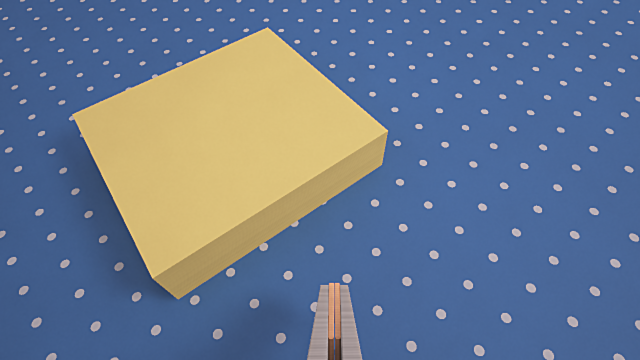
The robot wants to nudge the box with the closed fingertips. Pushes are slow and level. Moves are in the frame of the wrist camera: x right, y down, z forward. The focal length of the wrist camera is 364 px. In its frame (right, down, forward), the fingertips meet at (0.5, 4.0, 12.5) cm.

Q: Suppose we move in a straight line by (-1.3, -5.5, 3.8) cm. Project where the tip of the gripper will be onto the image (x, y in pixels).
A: (301, 147)

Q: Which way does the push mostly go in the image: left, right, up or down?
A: up

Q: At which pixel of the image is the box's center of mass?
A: (230, 140)

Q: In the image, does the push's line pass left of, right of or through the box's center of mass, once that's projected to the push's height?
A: Right of it

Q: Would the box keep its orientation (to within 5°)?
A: No
